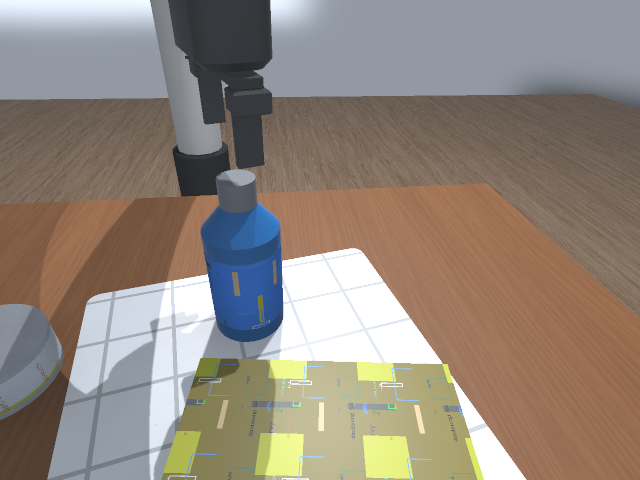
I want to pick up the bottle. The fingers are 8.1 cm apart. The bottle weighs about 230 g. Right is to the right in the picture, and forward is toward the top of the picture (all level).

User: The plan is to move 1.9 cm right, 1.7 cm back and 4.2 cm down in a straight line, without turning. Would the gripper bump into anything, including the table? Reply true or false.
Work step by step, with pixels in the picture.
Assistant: Path of the gripper's tip: [230, 141] to [258, 208]
Height above the table: 16.5 cm to 12.3 cm
Nothing is in the way.
Answer: false
